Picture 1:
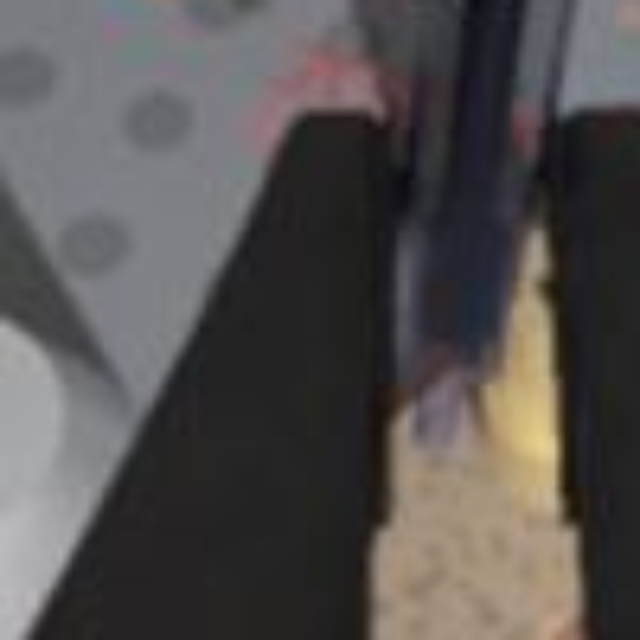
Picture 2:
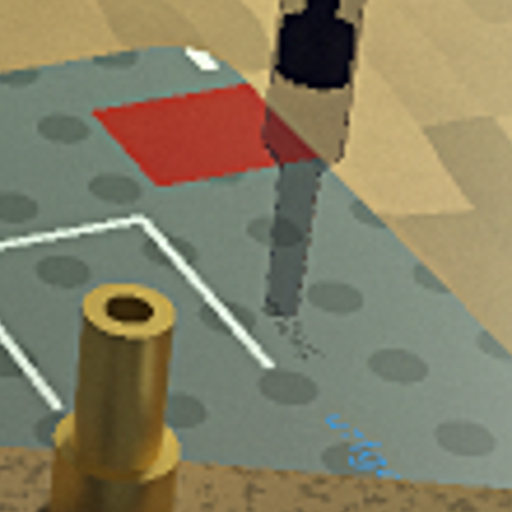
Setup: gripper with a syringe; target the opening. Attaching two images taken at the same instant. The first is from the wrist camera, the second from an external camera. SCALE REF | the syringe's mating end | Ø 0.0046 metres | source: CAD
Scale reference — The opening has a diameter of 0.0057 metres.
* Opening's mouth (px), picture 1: (567, 282)
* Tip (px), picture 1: (436, 430)
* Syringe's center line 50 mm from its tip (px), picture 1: (471, 177)
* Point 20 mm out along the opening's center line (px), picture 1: (573, 158)
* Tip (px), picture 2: (281, 309)
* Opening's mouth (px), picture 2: (128, 309)
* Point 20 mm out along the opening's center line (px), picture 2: (141, 164)
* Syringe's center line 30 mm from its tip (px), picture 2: (312, 74)
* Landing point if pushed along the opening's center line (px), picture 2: (281, 312)
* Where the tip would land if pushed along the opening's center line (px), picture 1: (436, 432)
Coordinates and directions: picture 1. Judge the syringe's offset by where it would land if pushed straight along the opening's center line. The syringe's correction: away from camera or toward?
Away from the camera.
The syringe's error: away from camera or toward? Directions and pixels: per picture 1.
Toward the camera.
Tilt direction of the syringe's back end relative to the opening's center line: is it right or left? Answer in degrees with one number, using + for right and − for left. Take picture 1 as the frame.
3.7
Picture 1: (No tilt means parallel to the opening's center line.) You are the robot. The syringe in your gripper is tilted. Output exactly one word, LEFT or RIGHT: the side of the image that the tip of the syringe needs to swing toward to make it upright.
RIGHT
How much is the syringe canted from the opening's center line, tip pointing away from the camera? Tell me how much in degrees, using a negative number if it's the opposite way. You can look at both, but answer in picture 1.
6.7
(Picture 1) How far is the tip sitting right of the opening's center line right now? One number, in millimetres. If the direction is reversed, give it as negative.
-10.8
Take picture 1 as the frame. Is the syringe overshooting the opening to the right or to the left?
left
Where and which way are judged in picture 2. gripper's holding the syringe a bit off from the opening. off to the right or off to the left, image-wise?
to the right
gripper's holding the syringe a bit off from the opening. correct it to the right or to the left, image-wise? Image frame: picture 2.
to the left
